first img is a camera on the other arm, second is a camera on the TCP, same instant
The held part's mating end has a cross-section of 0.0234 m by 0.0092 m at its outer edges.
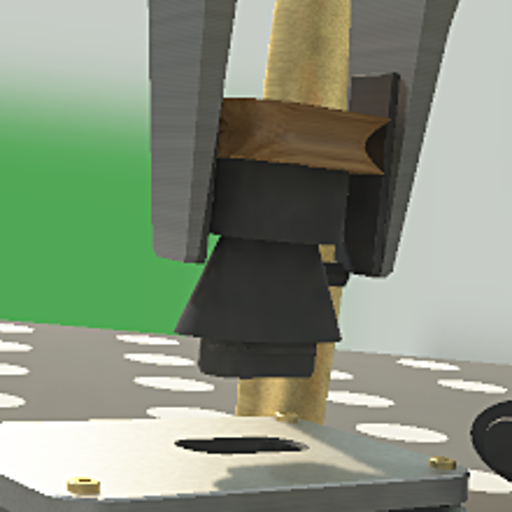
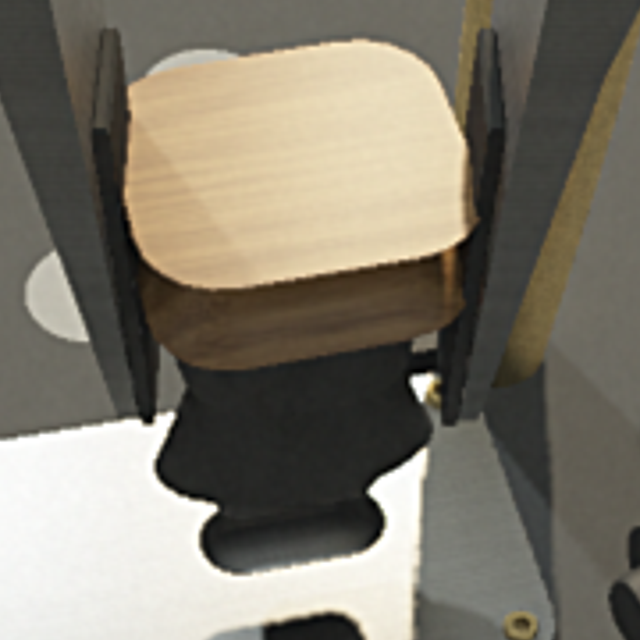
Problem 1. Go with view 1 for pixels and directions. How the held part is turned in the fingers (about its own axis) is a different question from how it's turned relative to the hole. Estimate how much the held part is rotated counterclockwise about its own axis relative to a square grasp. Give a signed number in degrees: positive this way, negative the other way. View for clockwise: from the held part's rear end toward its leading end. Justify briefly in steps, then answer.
Across its leading end, its midline runs from (206, 374) to (303, 374)
Square in the fingers, that would run from (198, 372) to (312, 376)
So it's rolled about 13° counterclockwise
Final answer: 13

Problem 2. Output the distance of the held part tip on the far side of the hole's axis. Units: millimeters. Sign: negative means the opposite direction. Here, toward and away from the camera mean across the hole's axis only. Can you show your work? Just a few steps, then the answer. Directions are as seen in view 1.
View 1: leading end at (256, 374), hole at (243, 445)
View 2: leading end at (294, 481), hole at (292, 529)
Let g be the gap along the axis, d the offset away from view 1's camera, and s the offset to the right in view 1
s ≈ 1.1 mm
In view 1 it looks 12.0 mm out along the axis: 0.98 g + 0.18 d = 12.0
In view 2 it looks 6.0 mm out along the axis: 0.6 g + 0.7 d - 0.38 s = 6.0
Solving: g = 12.5 mm, d = -1.6 mm
Final answer: -1.6

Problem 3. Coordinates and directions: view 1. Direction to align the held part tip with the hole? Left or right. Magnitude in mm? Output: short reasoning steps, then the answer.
Leading end at (256, 374), hole at (243, 445)
Gap along the axis ≈ 12.5 mm
Pushed straight in, it lands at (249, 447)
Its miss has a component of 6.5 px right
Scale that way ≈ 5.83 px/mm
Offset = 6.5 / 5.83 = 1.1 mm
Final answer: left, 1.1 mm
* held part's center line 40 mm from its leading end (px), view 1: (280, 142)
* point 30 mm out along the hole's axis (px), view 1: (260, 271)
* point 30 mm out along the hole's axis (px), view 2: (291, 368)
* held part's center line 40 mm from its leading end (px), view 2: (293, 210)
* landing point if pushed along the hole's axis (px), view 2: (294, 541)
